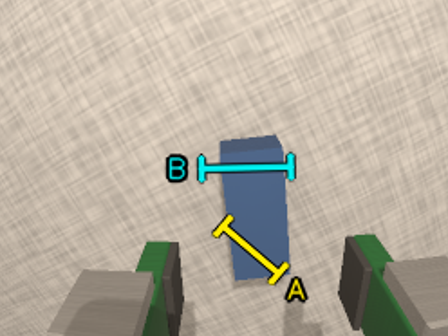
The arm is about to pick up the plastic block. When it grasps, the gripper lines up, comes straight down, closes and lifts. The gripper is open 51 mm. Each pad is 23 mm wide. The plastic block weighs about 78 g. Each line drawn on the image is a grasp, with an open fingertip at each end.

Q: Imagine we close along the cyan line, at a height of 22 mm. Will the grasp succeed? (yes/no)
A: yes
